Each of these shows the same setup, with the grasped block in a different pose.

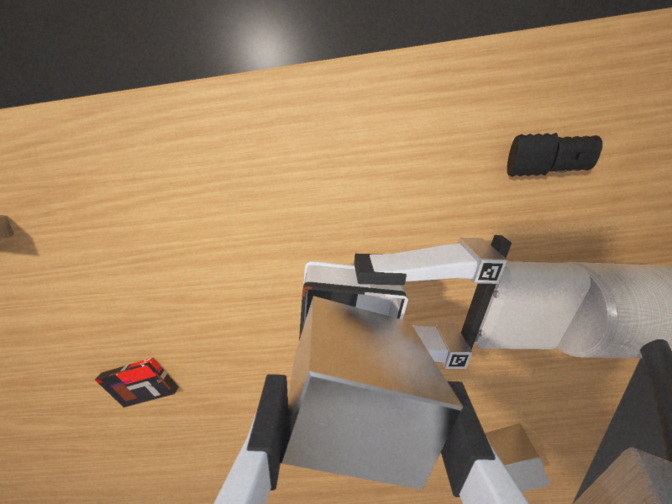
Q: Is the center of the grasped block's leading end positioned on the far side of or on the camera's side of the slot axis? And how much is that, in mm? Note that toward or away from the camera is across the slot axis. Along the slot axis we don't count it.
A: 0 mm
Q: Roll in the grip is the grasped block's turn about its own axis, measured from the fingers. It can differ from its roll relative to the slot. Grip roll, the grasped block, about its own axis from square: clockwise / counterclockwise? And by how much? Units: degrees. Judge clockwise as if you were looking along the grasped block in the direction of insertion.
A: clockwise, 15 degrees
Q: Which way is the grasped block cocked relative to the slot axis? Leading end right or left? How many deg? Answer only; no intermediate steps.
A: left, 5 degrees
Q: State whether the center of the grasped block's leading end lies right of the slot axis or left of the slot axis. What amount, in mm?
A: 0 mm
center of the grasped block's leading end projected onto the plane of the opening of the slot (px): (350, 321)
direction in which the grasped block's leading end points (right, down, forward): [-0.05, -0.25, 0.97]

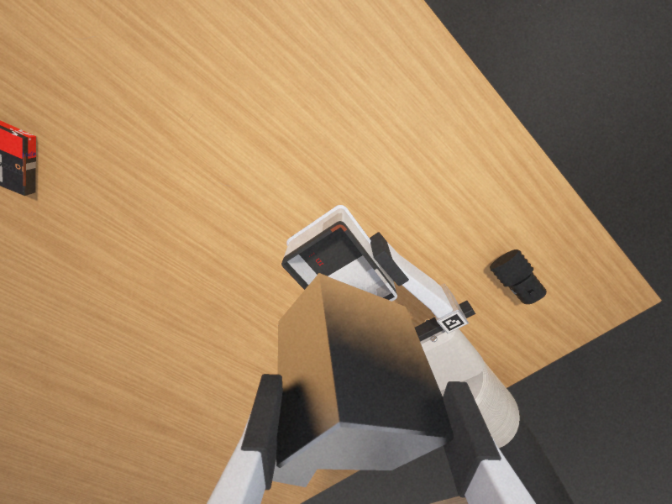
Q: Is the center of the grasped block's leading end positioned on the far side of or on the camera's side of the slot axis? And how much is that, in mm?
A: far side, 3 mm
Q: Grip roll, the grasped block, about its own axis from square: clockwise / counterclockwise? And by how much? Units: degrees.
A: clockwise, 33 degrees
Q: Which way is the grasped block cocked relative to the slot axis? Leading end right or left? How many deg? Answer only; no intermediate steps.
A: left, 9 degrees
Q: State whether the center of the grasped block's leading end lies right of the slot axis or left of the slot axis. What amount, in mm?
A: right, 2 mm
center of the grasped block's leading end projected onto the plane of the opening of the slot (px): (343, 285)
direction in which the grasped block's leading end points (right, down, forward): [-0.14, -0.64, 0.75]

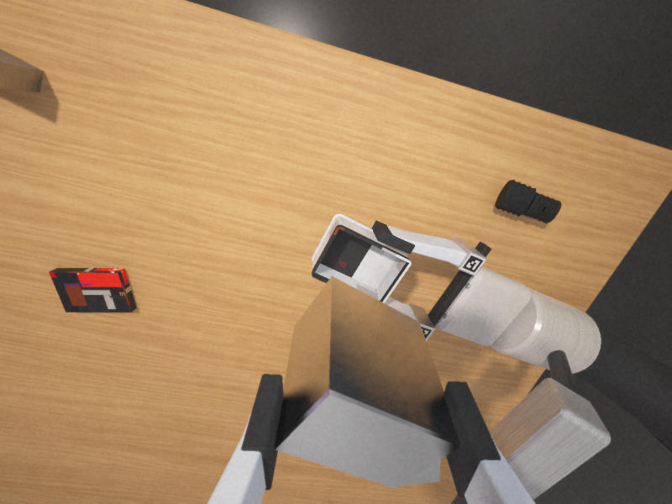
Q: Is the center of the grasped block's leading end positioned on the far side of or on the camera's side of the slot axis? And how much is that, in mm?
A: far side, 1 mm
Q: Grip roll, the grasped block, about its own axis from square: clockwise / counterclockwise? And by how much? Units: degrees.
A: clockwise, 30 degrees
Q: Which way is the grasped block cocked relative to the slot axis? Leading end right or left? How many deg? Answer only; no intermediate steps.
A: right, 2 degrees
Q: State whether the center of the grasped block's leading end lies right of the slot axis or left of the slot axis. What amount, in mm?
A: left, 9 mm
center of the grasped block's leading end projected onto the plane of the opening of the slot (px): (349, 272)
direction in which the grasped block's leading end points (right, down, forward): [0.00, -0.49, 0.87]

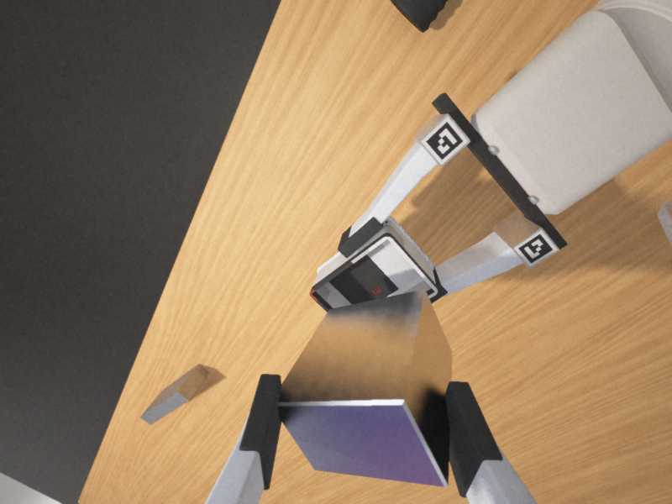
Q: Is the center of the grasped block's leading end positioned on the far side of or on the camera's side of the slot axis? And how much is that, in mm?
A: far side, 12 mm
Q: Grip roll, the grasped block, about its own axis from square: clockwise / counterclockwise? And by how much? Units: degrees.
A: counterclockwise, 30 degrees
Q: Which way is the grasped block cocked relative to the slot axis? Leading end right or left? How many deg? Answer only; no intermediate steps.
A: right, 11 degrees
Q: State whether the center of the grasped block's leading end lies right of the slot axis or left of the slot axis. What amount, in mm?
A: right, 11 mm
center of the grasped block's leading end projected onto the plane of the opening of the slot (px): (388, 311)
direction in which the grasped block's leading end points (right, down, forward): [0.36, -0.42, 0.83]

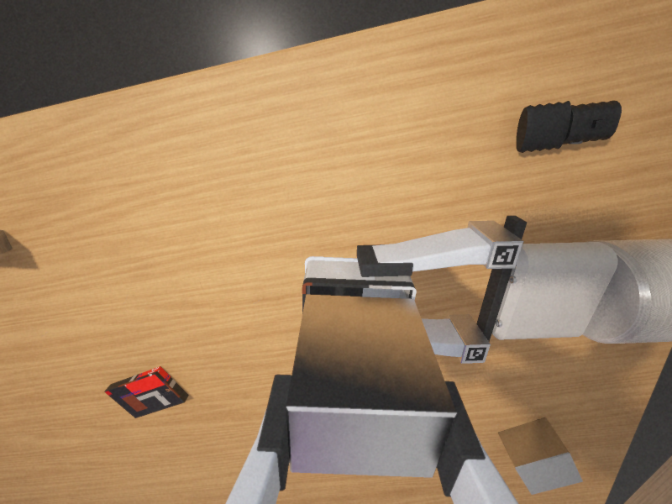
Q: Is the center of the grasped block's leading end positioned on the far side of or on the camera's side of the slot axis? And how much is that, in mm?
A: 0 mm
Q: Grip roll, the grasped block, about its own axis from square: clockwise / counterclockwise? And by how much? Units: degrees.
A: 0 degrees
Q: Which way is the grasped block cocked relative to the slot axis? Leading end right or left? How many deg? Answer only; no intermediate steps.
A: 0 degrees
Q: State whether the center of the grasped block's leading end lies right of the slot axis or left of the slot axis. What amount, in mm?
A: 0 mm
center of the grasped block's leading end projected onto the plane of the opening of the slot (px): (356, 317)
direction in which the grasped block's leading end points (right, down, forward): [0.01, -0.46, 0.89]

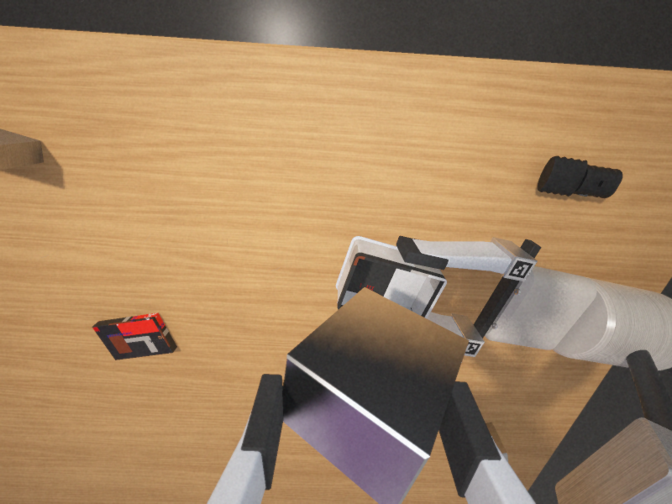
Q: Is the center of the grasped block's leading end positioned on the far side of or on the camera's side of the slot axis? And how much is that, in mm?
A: camera's side, 1 mm
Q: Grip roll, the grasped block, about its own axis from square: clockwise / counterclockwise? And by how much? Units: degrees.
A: clockwise, 9 degrees
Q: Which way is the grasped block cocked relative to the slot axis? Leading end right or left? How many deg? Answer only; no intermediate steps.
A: right, 29 degrees
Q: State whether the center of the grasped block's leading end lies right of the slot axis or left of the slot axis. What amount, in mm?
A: 0 mm
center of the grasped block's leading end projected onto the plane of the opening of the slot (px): (390, 294)
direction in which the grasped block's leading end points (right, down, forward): [0.55, -0.31, 0.78]
